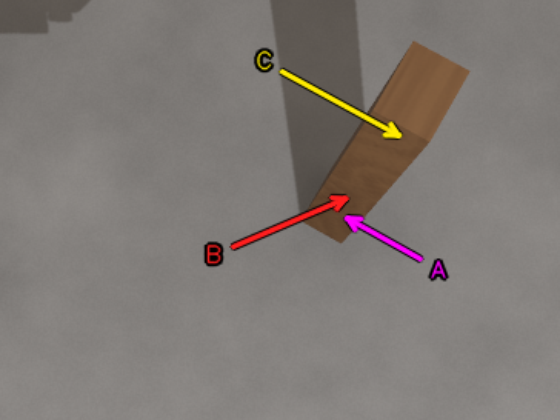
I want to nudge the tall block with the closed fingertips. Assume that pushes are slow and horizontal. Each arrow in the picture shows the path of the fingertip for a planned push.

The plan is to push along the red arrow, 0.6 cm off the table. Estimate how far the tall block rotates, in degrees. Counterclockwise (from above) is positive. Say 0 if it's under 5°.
0

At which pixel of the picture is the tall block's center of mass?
(371, 157)

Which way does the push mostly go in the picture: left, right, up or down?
right

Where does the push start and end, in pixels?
From (233, 246) to (345, 198)
